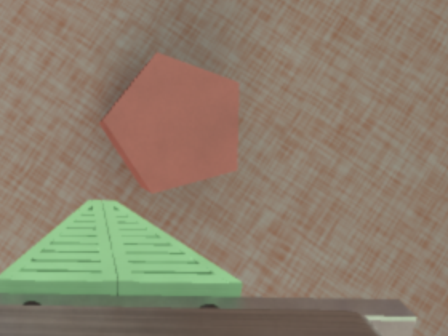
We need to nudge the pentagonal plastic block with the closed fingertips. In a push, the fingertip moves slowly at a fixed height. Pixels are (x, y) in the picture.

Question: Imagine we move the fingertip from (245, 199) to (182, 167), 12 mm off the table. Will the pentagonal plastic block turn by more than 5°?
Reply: Yes
